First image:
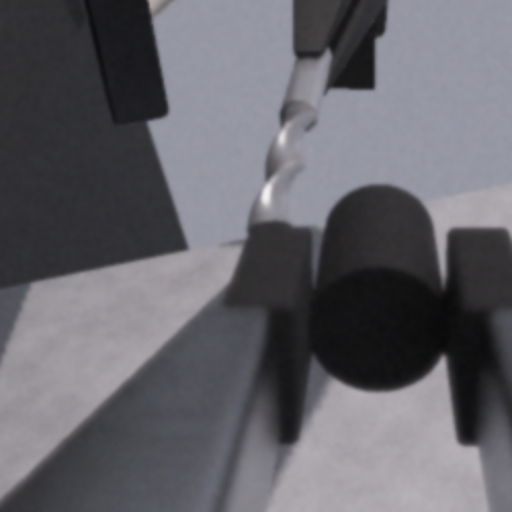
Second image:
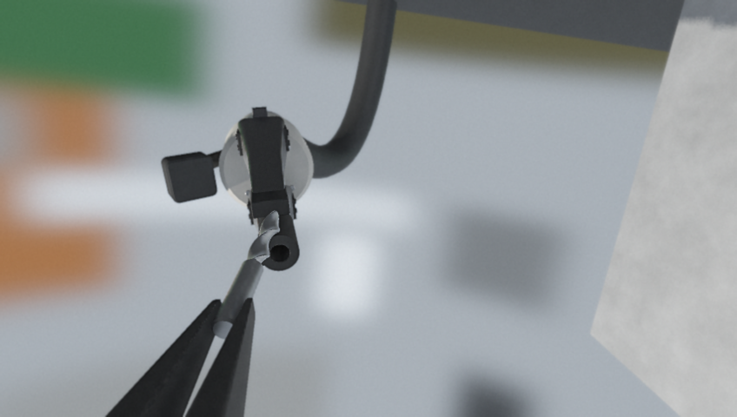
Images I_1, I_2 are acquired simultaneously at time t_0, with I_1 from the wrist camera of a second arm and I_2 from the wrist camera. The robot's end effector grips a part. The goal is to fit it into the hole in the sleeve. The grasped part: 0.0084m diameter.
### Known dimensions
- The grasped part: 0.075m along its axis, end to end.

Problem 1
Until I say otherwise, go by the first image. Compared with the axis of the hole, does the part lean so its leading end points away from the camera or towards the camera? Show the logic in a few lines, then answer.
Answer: Leading end at (269, 229)
50 mm back along its center line: (302, 100)
If it were straight, that would be at (295, 150)
The difference has a component of 51.6 px towards the camera
At about 4.29 px/mm, that's 51.6 / 4.29 = 12.0 mm
Its back end leans asin(12.0 / 50) = 14° that way, so its leading end points away from the camera
Answer: away
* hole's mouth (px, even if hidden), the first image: (379, 236)
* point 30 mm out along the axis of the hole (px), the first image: (379, 182)
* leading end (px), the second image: (274, 218)
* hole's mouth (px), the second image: (279, 253)
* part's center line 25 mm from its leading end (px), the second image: (262, 245)
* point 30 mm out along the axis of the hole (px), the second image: (283, 286)
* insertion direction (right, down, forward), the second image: [-0.25, -0.35, 0.90]
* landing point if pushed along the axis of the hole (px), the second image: (274, 216)
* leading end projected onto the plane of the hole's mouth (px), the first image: (268, 234)
